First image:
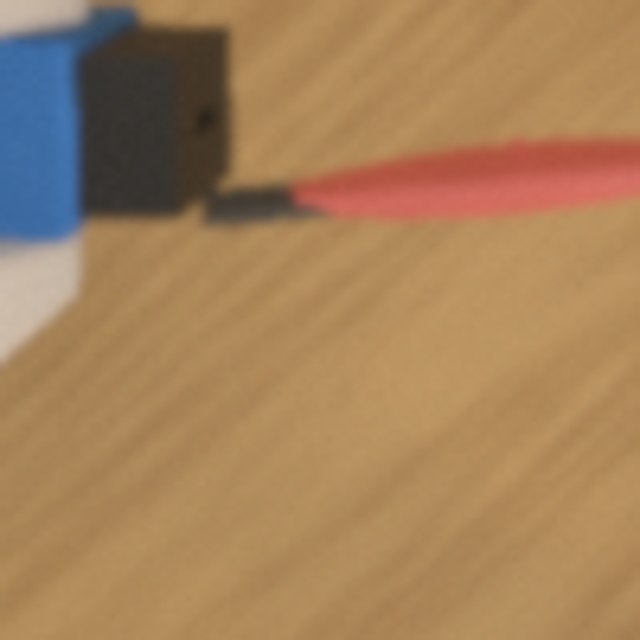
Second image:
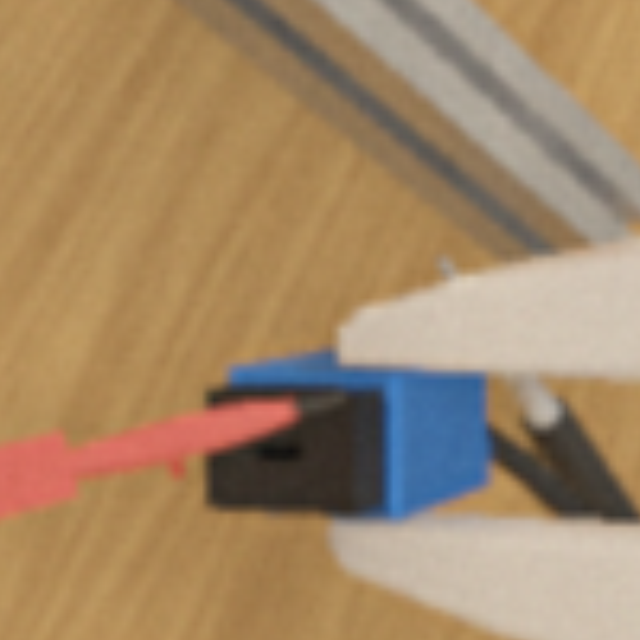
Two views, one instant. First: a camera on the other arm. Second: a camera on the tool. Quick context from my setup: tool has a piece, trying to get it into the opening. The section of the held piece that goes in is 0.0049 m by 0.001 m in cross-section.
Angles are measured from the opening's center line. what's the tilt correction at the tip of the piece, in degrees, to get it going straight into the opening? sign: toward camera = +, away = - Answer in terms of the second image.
-14.7°
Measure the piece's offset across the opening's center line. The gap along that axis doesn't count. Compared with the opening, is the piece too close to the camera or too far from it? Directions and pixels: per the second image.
Too close
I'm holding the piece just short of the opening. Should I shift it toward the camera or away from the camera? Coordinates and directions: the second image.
I should shift it away from the camera.
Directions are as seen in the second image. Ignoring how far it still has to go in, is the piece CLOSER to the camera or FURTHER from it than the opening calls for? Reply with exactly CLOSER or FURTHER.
CLOSER
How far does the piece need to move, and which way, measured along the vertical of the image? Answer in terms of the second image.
3.7 mm toward the bottom
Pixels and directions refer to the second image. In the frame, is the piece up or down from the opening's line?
It's up from the line in the frame.
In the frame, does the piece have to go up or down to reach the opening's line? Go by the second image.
It has to go down in the frame.
